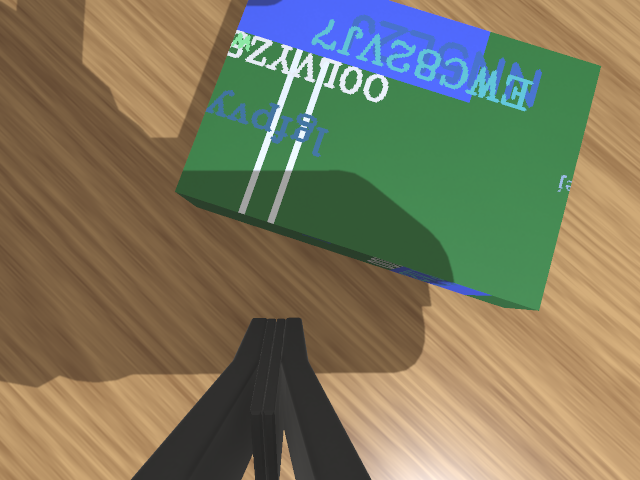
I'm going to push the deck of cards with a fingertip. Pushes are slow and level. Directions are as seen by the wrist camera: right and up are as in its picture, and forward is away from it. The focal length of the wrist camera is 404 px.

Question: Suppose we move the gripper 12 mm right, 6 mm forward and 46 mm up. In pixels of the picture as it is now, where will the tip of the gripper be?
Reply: [322, 185]

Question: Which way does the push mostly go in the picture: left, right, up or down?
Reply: up

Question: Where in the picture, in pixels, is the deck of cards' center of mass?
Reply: [387, 140]

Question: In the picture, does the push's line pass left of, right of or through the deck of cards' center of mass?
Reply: Left of it

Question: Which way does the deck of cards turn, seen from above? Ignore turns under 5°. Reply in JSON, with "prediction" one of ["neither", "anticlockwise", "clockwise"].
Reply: {"prediction": "clockwise"}
